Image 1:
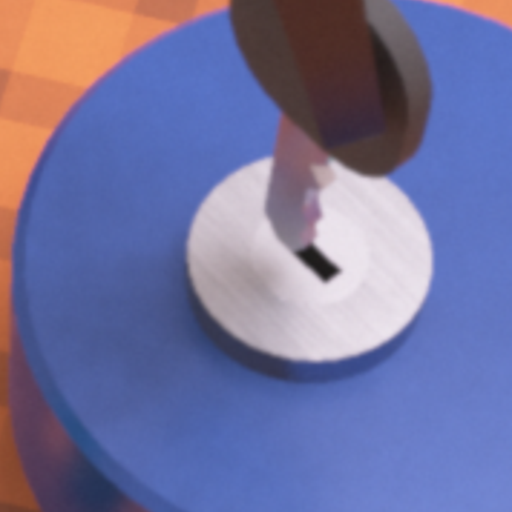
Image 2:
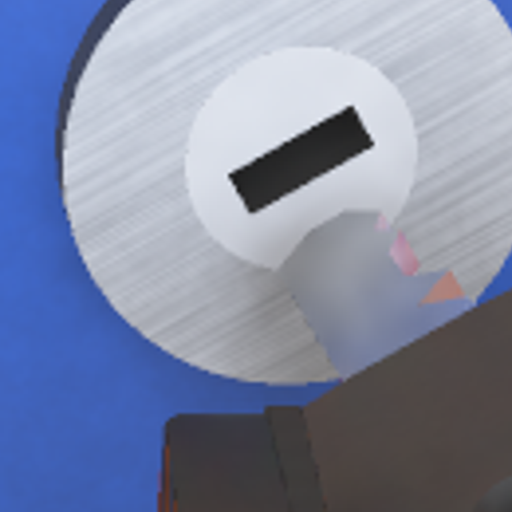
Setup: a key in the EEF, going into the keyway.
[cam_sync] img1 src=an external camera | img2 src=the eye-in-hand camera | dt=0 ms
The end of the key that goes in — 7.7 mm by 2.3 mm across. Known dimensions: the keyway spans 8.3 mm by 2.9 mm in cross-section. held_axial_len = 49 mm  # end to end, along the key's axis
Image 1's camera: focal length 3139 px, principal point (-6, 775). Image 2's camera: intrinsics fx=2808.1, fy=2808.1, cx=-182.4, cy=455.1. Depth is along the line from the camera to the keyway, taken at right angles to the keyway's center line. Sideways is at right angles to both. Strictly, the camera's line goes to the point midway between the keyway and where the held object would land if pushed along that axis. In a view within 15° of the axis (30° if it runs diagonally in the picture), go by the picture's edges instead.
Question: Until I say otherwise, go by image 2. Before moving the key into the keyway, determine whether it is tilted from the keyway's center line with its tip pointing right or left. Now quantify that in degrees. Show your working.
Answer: Tip at (336, 237)
30 mm back along its center line: (458, 415)
If it were straight, that would be at (445, 420)
The difference has a component of 14.0 px right
At about 21.5 px/mm, that's 14.0 / 21.5 = 0.7 mm
Its rear end leans asin(0.7 / 30) = 1° that way, so its tip points left
Answer: 1° left
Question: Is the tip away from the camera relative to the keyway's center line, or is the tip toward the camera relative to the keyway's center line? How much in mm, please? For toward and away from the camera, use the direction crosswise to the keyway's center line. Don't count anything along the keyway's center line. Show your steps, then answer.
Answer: Image 2: tip at (336, 237), keyway at (301, 160)
Image 1: tip at (291, 240), keyway at (309, 255)
Let g be the gap along the axis, d the offset away from image 2's camera, and s the offset to the right in image 2
s ≈ -0.5 mm
In image 2 it looks 4.8 mm out along the axis: 0.31 g + 0.95 d = 4.8
In image 1 it looks 1.3 mm out along the axis: 0.55 g - 0.67 d - 0.5 s = 1.3
Solving: g = 5.8 mm, d = 3.2 mm
Answer: 3.2 mm away
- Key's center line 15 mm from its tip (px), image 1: (305, 167)
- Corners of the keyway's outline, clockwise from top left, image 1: (276, 239), (294, 225), (343, 271), (325, 285)
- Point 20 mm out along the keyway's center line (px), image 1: (327, 155)
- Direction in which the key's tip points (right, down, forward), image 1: [-0.02, 0.38, 0.93]
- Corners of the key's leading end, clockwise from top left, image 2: (309, 231), (344, 210), (363, 243), (328, 264)
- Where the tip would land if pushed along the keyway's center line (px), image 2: (319, 209)
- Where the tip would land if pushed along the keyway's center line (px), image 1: (286, 268)
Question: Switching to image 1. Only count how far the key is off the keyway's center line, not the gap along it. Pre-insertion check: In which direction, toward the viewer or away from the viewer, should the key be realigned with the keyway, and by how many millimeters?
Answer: Away from the viewer, 2.2 mm
